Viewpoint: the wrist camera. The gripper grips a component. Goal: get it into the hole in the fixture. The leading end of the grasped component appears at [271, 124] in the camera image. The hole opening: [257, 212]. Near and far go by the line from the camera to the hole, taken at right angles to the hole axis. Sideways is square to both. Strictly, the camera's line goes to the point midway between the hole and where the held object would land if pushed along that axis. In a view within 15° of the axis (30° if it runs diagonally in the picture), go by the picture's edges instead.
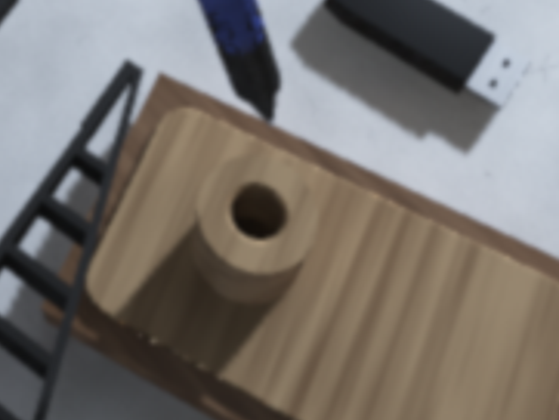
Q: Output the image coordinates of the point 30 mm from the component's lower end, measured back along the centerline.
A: [239, 33]

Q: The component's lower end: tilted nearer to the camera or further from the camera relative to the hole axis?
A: nearer

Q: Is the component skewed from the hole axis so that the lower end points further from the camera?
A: no

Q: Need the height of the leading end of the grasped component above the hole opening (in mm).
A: 37.0 mm

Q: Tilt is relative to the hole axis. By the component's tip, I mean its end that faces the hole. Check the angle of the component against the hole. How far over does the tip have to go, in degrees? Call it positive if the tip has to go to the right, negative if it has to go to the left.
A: -14.8°

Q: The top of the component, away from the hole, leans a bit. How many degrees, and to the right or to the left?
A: 14.8° to the left

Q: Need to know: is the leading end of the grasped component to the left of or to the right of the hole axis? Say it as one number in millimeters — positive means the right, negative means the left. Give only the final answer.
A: -1.8

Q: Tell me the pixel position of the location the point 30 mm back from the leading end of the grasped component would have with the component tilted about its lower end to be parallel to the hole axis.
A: [290, 52]

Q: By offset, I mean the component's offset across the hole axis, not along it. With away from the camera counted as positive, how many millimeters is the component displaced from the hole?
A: 4.0 mm

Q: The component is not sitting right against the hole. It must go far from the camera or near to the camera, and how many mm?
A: Near to the camera, by 4.0 mm.

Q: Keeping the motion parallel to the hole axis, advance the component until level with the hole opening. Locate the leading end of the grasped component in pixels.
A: [253, 189]
